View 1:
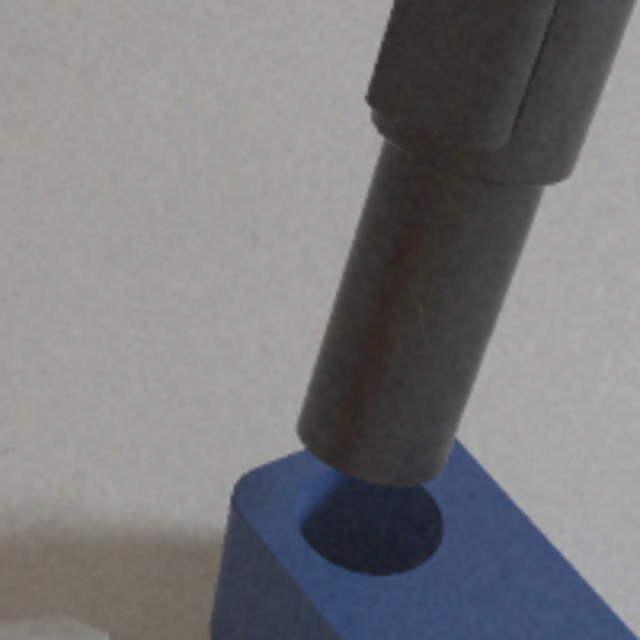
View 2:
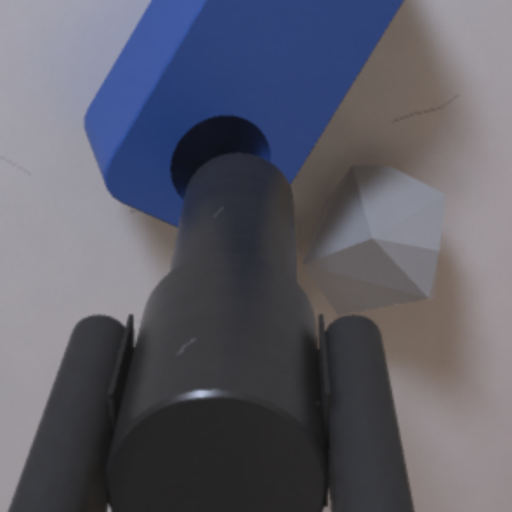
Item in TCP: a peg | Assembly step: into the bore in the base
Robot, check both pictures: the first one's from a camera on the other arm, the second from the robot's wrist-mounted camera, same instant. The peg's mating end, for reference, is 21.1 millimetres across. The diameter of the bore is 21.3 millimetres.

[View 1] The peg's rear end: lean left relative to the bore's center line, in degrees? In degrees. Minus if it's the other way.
-4
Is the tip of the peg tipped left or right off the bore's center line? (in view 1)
Left
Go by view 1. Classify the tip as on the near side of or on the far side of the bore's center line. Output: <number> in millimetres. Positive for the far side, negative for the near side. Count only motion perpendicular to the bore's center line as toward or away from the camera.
0.8
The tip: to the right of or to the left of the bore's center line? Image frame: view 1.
Left
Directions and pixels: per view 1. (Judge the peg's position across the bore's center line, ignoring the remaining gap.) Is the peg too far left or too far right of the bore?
left
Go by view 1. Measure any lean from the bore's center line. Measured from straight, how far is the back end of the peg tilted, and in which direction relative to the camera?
17°, away from the camera
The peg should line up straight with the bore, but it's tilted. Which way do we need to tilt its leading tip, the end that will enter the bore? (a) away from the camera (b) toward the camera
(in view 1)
a
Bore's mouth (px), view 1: (369, 518)
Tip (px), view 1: (370, 443)
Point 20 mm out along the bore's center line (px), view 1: (395, 420)
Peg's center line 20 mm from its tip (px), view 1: (413, 314)
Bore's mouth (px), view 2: (221, 164)
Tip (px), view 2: (239, 203)
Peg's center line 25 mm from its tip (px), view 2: (234, 267)
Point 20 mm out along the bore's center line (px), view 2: (249, 204)
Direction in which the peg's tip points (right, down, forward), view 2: [0.00, -0.30, 0.96]
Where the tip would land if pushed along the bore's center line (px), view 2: (220, 176)
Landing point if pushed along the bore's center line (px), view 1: (353, 510)
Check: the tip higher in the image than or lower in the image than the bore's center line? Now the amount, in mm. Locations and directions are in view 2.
2.6 mm lower
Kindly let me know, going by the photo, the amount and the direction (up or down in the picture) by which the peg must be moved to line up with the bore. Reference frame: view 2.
Up, 2.6 mm
